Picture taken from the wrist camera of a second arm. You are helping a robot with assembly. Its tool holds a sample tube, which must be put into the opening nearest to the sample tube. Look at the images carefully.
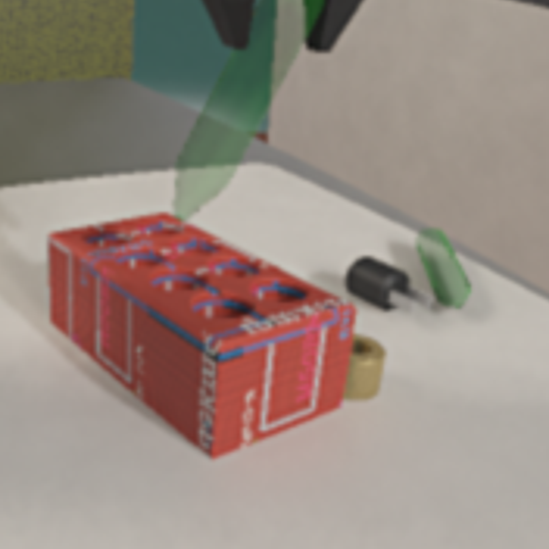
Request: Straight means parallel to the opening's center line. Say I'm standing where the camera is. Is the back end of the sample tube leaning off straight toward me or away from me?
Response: Away

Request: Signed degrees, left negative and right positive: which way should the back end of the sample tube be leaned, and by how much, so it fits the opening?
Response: -24°

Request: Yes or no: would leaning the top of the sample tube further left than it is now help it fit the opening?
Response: yes

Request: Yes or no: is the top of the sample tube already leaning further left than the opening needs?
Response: no
